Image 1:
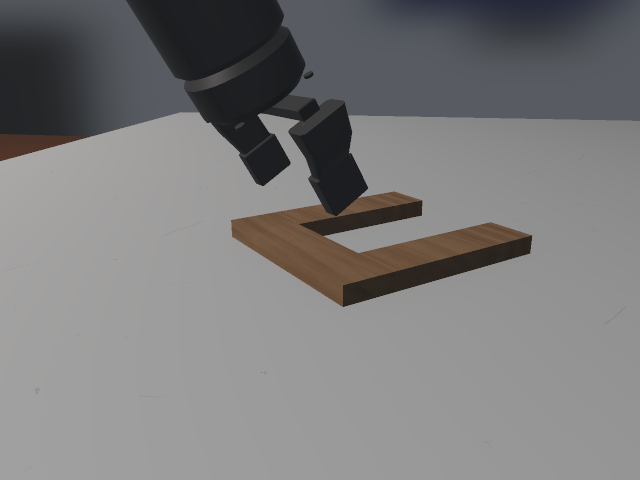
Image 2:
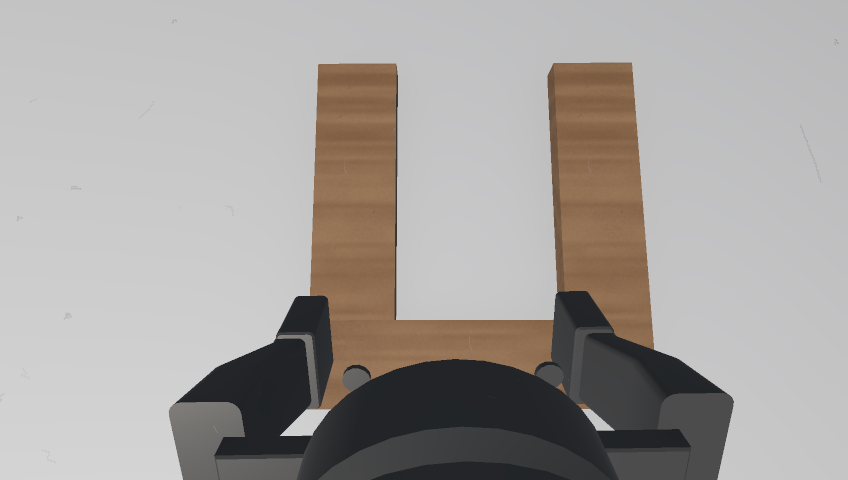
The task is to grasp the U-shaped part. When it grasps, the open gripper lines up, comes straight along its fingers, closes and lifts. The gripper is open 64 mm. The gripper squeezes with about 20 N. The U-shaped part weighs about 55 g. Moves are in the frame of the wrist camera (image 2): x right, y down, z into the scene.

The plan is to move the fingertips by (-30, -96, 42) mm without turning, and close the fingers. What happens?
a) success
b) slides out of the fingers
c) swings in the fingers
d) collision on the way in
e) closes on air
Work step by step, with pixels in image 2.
Open fingertips: (270, 50) and (443, 47)
Their height above the table: 11 mm
Way in: clear.
The fingers overlap it by 4 mm from their tips.
Width at the pads: 28 mm
Once gripped, the pads press on it head-on.
Weight: about 55 g
Center of mass: (477, 253)
The pads can hold that.
Answer: a
